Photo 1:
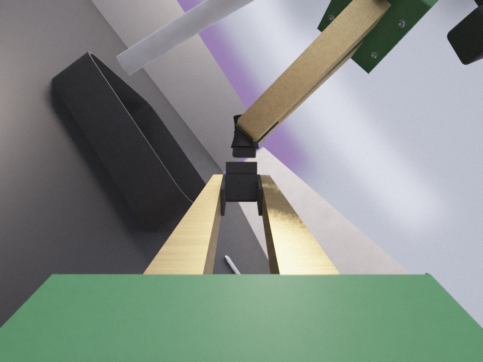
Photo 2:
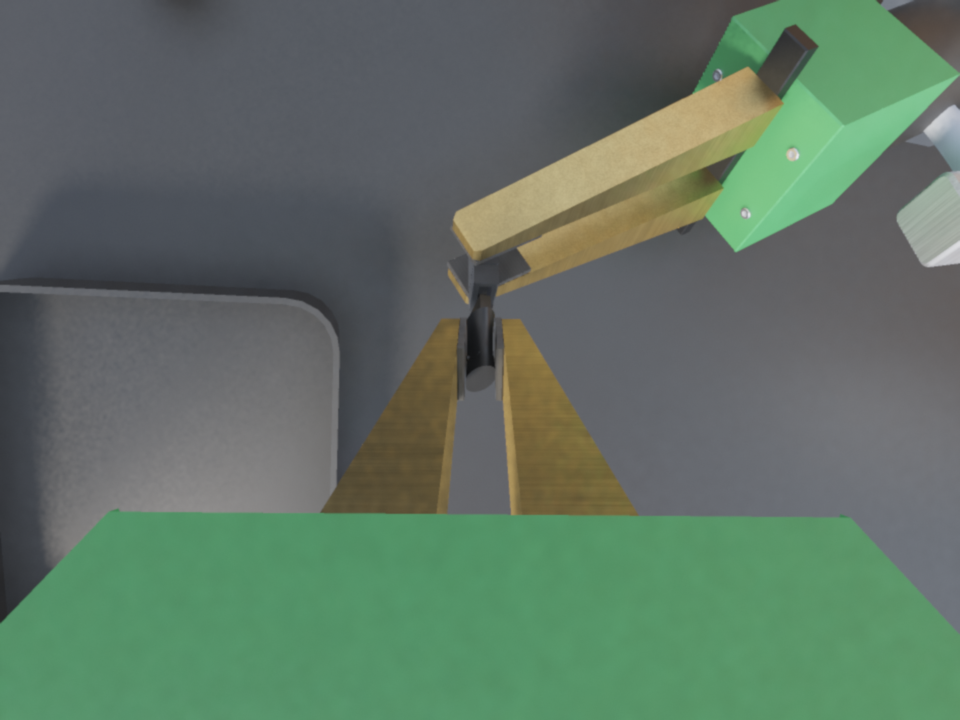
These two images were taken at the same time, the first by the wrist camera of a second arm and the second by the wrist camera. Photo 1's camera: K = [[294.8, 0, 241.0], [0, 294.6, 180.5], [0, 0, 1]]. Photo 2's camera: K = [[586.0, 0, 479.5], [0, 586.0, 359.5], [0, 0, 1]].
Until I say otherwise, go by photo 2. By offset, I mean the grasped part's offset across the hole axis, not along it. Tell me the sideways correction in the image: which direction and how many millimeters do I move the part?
Right, 1.5 mm
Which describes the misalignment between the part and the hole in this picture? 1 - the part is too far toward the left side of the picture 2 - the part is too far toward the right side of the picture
1
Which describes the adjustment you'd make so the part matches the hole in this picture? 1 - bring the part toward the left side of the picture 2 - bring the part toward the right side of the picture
2
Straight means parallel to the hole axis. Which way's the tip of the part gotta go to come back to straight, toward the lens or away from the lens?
Toward
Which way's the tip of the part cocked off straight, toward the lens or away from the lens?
Away
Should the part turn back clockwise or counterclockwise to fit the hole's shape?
counterclockwise
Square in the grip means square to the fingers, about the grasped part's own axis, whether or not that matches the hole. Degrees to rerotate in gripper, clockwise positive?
-16°
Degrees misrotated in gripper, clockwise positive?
+16°
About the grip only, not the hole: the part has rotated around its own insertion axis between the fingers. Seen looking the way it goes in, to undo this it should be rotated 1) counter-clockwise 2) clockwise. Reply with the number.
1
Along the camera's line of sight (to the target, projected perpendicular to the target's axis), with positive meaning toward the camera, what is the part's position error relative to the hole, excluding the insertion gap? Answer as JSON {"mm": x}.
{"mm": 1.8}
